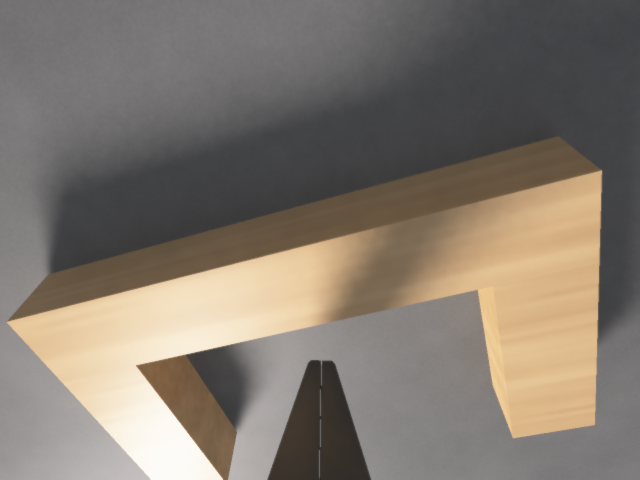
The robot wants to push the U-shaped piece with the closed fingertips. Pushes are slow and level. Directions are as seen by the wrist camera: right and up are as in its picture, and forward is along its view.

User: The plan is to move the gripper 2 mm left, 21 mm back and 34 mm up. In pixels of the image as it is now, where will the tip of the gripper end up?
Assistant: (314, 249)

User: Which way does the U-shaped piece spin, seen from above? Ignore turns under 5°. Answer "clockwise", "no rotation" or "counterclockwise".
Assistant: no rotation
